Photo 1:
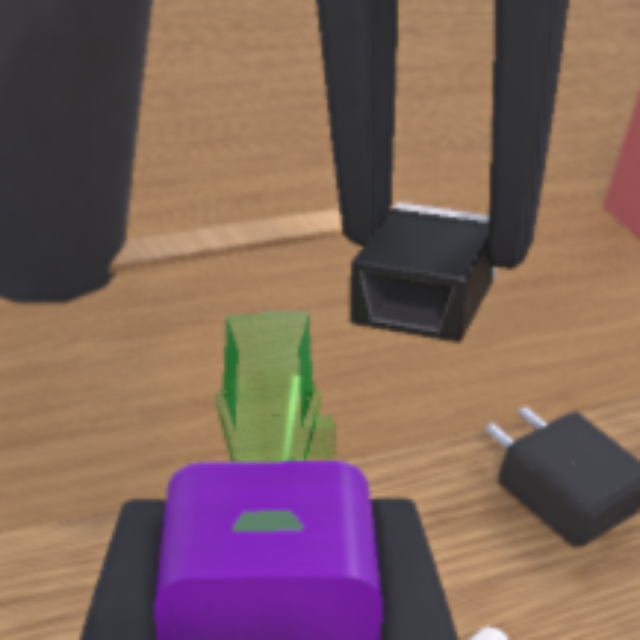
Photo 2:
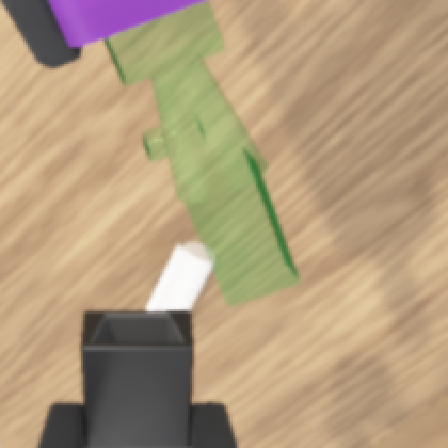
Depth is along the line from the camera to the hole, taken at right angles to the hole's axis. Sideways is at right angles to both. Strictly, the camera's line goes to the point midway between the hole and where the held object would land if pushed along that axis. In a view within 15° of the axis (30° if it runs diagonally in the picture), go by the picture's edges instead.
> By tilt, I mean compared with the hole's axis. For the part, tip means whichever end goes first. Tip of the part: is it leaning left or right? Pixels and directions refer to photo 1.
Left.

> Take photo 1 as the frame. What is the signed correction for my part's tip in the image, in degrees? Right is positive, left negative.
18.6°

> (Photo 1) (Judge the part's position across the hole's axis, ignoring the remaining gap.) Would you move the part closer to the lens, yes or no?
Yes

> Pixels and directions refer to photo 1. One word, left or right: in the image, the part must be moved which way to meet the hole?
right

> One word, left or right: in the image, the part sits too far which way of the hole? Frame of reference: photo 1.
left
